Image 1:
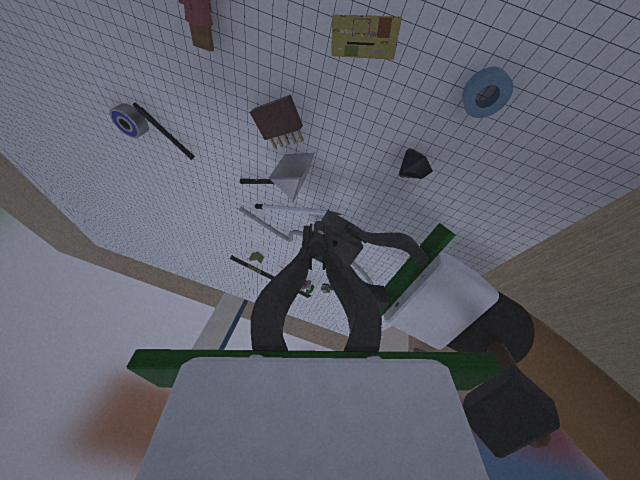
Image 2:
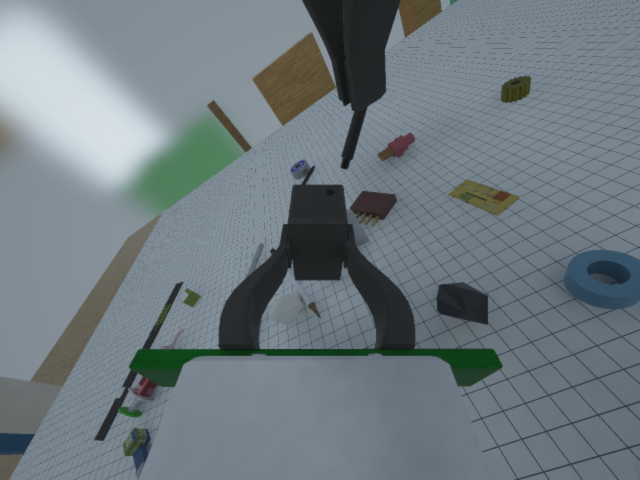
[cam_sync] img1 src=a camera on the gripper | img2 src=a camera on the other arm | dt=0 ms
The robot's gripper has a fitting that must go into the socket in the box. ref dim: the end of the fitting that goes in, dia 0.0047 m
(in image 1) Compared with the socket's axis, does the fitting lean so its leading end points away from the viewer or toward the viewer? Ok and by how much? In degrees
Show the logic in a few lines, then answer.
If it were straight, the fitting would be seen about 21° from end-on
It's seen about 8° from end-on
Its tail end leans 21 - 8 = 13° toward the viewer, so its leading end points away from the viewer
Final answer: 13 deg away

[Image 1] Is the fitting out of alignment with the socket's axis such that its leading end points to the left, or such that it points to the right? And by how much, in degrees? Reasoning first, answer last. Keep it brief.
Leading end at (318, 224)
50 mm back along its center line: (317, 238)
If it were straight, that would be at (317, 258)
The difference has a component of 1.2 px to the right
At about 1.93 px/mm, that's 1.2 / 1.93 = 0.6 mm
Its tail end leans asin(0.6 / 50) = 1° that way, so its leading end points to the left
Final answer: 1 deg left

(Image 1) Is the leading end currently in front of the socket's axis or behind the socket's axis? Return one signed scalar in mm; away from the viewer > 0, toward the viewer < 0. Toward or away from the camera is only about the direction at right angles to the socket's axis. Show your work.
Image 1: leading end at (318, 224), socket at (334, 243)
Image 2: leading end at (344, 167), socket at (329, 192)
Let g be the gap along the axis, d the offset away from image 1's camera, and s the offset to the right in image 1
s ≈ -11.0 mm
In image 1 it looks -15.3 mm out along the axis: 0.44 g + 0.89 d + 0.06 s = -15.3
In image 2 it looks 14.0 mm out along the axis: 0.81 g - 0.36 d - 0.47 s = 14.0
Solving: g = 2.9 mm, d = -17.9 mm
Final answer: -17.9

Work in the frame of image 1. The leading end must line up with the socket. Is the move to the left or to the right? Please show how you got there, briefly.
Leading end at (318, 224), socket at (334, 243)
Gap along the axis ≈ 3.1 mm
Pushed straight in, it lands at (318, 222)
Its miss has a component of 14.6 px to the left
Scale that way ≈ 1.33 px/mm
Offset = 14.6 / 1.33 = 11.0 mm
Final answer: Right
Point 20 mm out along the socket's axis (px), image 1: (336, 256)
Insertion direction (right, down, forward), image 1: [0.00, -0.42, 0.91]
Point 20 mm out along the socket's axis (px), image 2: (331, 156)
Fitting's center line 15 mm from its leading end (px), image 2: (351, 141)
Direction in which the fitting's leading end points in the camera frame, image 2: [-0.20, 0.74, 0.65]
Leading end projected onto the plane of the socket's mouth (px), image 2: (343, 172)
